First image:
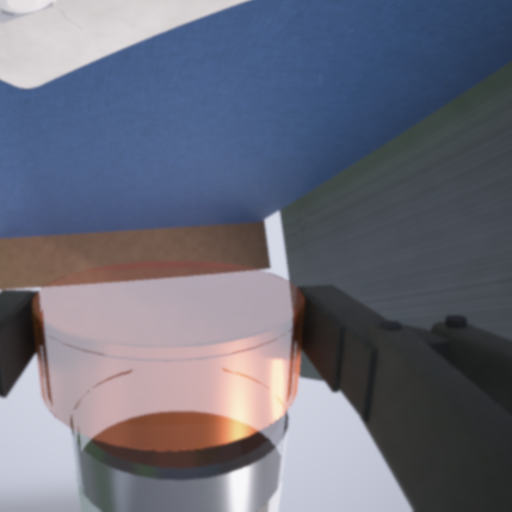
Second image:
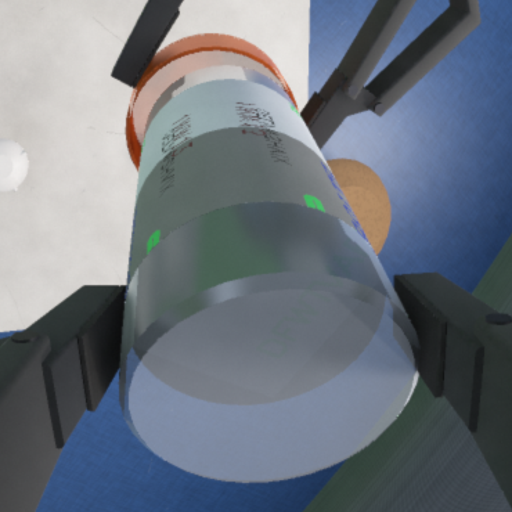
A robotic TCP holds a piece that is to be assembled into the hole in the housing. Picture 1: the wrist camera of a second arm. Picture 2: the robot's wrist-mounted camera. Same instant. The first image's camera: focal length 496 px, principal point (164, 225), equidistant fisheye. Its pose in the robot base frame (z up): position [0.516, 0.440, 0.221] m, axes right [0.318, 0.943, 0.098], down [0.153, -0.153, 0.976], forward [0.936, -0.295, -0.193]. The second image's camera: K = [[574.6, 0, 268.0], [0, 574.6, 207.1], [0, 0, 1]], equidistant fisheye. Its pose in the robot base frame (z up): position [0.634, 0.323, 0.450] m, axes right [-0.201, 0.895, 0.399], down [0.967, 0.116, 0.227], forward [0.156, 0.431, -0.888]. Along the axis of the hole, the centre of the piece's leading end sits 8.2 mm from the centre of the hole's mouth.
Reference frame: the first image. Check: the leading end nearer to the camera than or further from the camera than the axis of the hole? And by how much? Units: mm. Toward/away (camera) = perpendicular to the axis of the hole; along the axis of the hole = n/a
Nearer, 1.8 mm
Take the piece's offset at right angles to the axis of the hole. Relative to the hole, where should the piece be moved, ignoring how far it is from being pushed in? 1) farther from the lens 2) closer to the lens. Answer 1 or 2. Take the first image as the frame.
1
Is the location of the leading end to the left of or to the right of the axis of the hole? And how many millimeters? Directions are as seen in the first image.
Right, 2.7 mm
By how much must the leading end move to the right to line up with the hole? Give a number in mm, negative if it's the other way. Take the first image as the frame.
-2.7
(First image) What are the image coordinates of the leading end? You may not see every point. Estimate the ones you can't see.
(179, 407)
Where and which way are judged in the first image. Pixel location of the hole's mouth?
(169, 378)
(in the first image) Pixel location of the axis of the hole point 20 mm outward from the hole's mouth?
(170, 438)
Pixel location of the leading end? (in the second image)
(223, 140)
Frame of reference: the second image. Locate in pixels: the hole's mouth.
(213, 132)
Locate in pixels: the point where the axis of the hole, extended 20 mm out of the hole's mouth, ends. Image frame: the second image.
(216, 153)
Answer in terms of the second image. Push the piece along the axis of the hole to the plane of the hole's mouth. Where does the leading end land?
(221, 132)
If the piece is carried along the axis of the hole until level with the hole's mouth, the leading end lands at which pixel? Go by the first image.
(179, 381)
